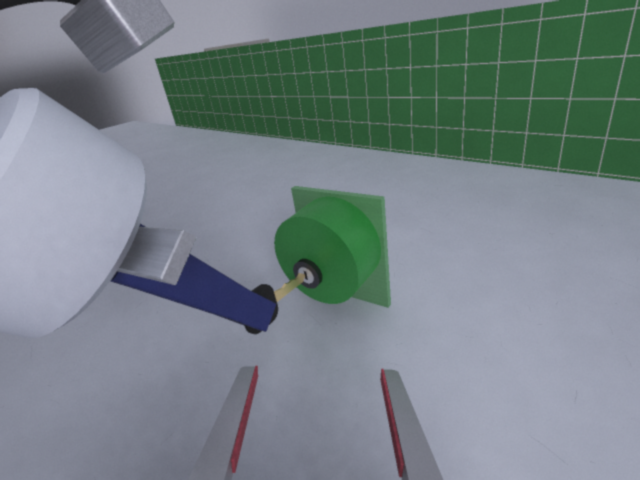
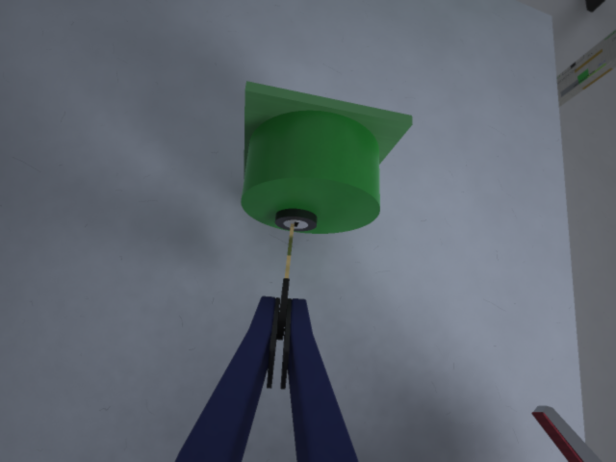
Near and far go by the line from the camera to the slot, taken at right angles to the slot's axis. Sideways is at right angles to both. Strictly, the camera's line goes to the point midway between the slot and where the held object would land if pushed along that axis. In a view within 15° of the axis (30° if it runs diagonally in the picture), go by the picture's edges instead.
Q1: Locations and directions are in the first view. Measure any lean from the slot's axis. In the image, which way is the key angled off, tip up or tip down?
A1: Tip down
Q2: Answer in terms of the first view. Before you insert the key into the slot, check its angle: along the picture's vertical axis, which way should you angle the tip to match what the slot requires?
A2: Up
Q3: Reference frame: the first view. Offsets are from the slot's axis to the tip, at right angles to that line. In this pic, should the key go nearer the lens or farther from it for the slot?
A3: Nearer
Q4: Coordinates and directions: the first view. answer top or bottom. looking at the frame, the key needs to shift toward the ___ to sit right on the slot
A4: bottom
